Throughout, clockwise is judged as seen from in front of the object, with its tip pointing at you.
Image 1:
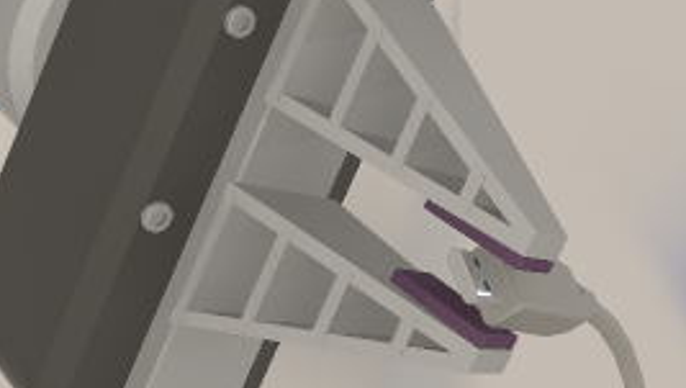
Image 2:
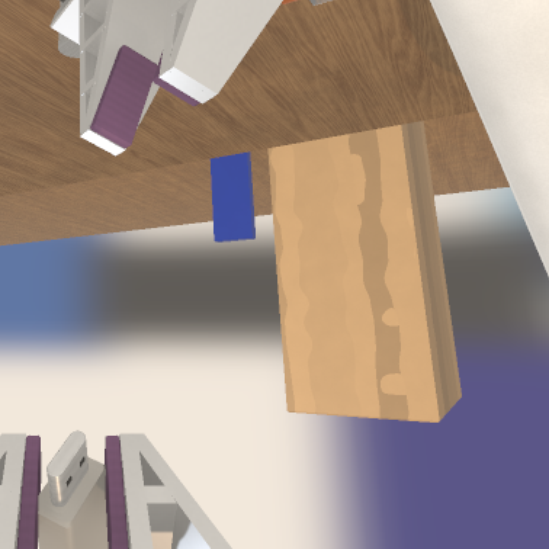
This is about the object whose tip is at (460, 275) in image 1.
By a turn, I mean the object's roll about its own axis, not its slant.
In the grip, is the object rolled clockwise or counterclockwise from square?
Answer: Clockwise
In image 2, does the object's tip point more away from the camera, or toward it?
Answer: Toward
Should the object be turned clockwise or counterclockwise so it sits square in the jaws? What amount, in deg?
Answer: Counterclockwise, 31°
